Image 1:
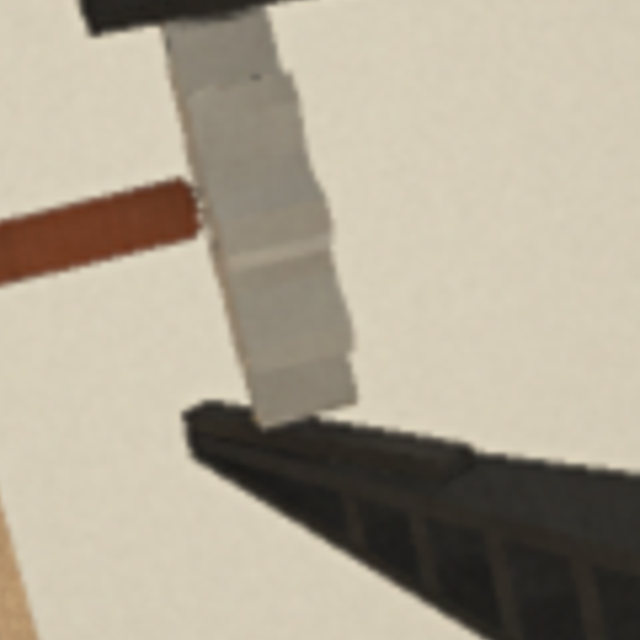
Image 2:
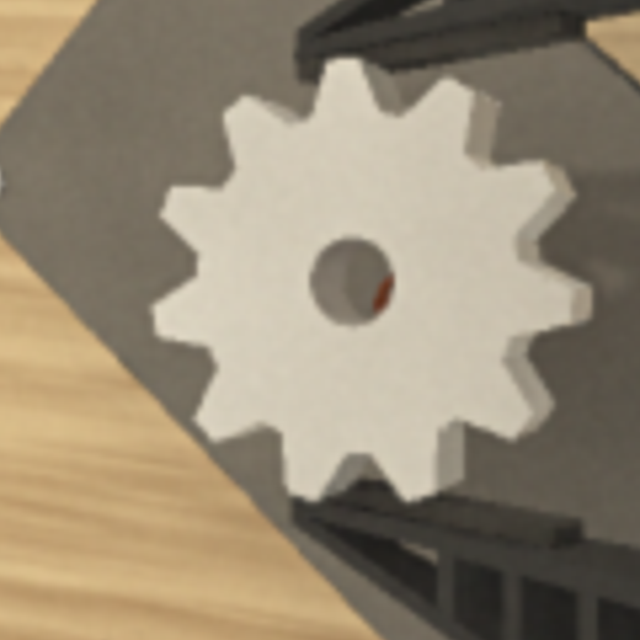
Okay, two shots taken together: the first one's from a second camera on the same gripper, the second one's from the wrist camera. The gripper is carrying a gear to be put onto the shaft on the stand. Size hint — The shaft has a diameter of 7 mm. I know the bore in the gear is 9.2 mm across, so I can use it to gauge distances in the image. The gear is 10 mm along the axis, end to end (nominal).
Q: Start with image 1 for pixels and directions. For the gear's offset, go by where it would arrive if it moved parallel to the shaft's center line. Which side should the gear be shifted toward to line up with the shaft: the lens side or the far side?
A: the lens side
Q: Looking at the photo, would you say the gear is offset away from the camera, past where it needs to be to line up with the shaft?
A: Yes
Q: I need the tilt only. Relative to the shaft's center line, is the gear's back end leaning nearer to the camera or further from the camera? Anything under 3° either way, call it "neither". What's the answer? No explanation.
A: neither
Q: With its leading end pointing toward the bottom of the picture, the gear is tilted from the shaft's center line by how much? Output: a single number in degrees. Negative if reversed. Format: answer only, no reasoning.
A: 0
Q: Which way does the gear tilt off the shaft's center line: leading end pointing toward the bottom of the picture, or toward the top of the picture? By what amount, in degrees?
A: 0°
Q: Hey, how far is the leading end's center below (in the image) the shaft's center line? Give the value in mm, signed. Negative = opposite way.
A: +2.1
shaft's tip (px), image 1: (197, 205)
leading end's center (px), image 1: (208, 222)
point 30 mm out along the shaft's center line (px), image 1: (467, 140)
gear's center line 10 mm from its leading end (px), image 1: (297, 201)
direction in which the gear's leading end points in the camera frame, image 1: [-0.97, 0.24, -0.04]
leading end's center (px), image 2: (384, 281)
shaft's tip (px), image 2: (401, 303)
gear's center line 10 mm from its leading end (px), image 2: (352, 281)
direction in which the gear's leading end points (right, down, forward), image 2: [0.33, 0.01, 0.94]
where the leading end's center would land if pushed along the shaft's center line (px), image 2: (386, 281)
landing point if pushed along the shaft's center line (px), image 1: (201, 224)
